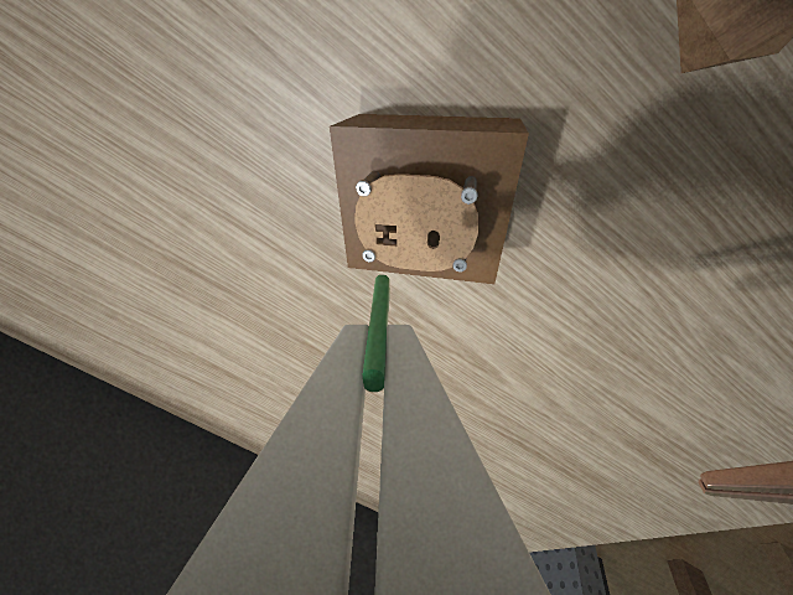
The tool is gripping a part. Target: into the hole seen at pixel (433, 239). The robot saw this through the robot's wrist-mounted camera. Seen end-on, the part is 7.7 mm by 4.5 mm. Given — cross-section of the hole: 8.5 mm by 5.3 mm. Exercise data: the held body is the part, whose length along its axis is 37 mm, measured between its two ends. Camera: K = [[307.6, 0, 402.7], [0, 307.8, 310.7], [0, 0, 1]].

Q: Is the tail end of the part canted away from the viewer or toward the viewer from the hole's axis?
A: Toward

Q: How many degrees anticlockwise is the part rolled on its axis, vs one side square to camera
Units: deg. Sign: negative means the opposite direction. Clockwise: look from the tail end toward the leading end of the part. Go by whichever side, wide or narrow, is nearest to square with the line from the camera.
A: 7

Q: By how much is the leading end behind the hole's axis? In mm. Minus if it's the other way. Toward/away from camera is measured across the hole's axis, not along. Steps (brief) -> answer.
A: Leading end at (382, 285), hole at (433, 239)
Gap along the axis ≈ 45.2 mm
Pushed straight in, it lands at (410, 225)
Its miss has a component of 5.1 px toward the viewer
Scale that way ≈ 2.2 px/mm
Offset = 5.1 / 2.2 = 2.3 mm
Final answer: -2.3

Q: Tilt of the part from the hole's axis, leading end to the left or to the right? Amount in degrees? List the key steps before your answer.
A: Leading end at (382, 285)
30 mm back along its center line: (375, 357)
If it were straight, that would be at (349, 356)
The difference has a component of 25.2 px to the right
At about 4.3 px/mm, that's 25.2 / 4.3 = 5.9 mm
Its tail end leans asin(5.9 / 30) = 11° that way, so its leading end points to the left
Final answer: 11 degrees left
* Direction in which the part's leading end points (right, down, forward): [0.00, -0.62, 0.78]
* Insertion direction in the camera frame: [0.21, -0.62, 0.76]
